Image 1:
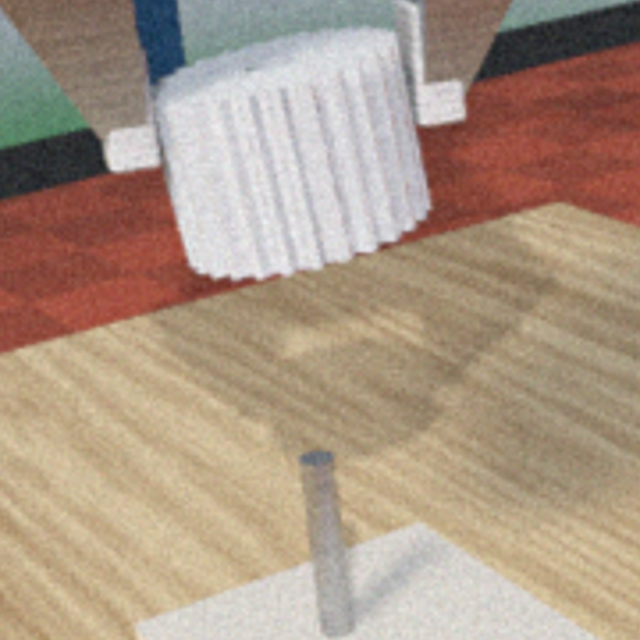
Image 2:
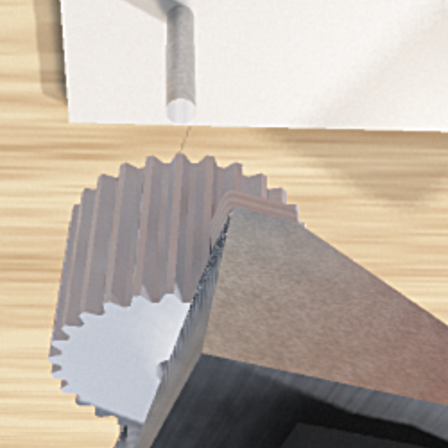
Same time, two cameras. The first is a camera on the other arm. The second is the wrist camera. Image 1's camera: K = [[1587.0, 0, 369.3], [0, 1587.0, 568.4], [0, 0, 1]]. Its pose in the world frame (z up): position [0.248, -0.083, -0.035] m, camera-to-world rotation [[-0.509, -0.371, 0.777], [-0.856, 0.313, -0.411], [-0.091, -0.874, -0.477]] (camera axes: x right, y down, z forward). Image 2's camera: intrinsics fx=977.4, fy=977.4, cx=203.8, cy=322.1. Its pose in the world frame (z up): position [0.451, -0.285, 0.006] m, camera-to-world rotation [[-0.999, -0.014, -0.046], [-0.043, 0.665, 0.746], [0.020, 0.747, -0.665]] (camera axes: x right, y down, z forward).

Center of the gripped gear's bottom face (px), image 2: (187, 238)
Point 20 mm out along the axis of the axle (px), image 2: (181, 186)

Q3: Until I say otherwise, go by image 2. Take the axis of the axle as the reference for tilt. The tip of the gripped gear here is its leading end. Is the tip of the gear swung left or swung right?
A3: It's swung right.

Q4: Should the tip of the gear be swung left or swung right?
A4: It should be swung left.
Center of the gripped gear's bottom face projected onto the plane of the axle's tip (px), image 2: (185, 98)
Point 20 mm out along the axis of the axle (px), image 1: (302, 334)
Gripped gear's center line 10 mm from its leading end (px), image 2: (184, 291)
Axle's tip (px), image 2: (180, 111)
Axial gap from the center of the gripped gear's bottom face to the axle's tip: 35 mm

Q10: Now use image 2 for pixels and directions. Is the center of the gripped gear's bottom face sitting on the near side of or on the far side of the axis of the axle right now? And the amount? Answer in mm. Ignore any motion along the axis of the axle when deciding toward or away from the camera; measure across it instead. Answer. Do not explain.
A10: Near side, 3 mm

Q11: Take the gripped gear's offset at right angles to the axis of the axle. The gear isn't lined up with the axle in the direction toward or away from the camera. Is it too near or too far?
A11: Too near
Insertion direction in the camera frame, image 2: [-0.02, -0.75, 0.66]
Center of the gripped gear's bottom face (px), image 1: (309, 231)

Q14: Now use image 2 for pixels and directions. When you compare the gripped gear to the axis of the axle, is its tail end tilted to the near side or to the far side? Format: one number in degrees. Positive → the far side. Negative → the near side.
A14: 6
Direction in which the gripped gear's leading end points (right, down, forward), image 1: [0.21, 0.85, 0.48]
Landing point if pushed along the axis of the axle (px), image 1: (334, 454)
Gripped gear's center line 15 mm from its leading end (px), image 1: (284, 128)
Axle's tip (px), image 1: (316, 458)

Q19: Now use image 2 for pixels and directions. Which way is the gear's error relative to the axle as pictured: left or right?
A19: Right

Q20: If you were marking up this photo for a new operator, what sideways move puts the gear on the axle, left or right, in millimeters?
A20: Left, 1 mm
